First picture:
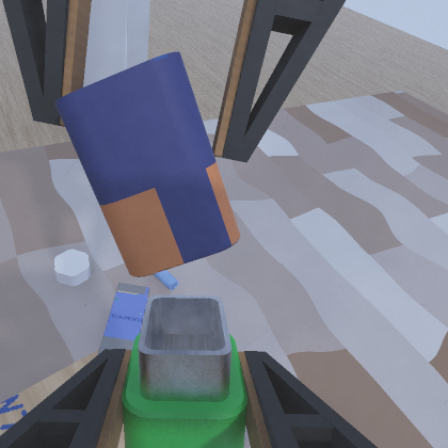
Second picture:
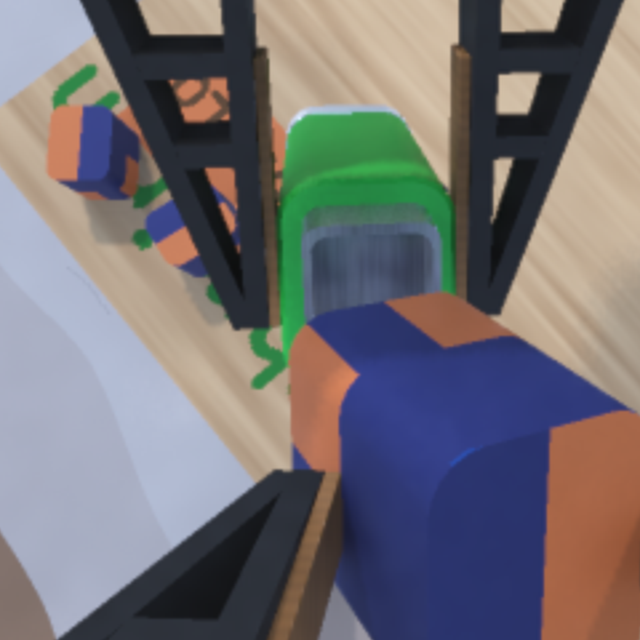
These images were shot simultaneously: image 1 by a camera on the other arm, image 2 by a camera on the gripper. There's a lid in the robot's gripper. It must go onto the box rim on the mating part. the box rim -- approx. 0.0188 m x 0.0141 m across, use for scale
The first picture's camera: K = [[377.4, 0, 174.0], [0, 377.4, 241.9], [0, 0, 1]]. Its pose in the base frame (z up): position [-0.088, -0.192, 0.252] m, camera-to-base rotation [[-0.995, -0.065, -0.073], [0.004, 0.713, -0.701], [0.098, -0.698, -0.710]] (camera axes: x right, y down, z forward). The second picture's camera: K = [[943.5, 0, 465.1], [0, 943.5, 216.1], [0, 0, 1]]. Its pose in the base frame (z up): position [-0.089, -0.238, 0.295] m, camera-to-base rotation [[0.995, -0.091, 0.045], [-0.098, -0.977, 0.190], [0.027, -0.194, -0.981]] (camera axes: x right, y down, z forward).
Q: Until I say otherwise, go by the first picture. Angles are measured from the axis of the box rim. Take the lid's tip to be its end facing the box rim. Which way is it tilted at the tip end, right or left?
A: right
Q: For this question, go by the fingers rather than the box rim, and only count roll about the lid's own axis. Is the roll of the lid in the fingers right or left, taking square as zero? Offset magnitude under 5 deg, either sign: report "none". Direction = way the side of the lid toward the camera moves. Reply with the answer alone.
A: none
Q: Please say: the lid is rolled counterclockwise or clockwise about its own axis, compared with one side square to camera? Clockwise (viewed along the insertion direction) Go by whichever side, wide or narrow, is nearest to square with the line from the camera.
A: clockwise
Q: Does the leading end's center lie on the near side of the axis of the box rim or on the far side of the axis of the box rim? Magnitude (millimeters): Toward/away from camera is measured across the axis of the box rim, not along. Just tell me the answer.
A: far side, 6 mm
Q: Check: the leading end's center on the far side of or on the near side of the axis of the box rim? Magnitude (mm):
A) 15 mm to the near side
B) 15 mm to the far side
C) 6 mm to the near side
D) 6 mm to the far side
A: D
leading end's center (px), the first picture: (185, 240)
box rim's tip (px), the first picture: (184, 320)
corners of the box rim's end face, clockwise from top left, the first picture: (148, 294), (221, 295), (233, 355), (136, 354)
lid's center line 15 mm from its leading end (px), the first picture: (153, 156)
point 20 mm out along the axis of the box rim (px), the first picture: (185, 205)
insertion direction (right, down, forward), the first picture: [0.00, 0.94, 0.33]
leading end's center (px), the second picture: (384, 416)
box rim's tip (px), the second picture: (373, 312)
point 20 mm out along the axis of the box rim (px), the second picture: (389, 395)
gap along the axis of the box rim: 13 mm
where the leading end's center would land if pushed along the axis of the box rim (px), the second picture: (375, 362)
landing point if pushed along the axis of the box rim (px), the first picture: (184, 304)
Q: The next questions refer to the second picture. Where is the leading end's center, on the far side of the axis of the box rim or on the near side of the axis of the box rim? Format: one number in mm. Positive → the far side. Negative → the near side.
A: +6
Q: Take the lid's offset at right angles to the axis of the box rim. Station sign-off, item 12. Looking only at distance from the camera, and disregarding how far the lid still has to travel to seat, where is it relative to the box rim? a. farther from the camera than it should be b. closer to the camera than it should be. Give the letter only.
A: a
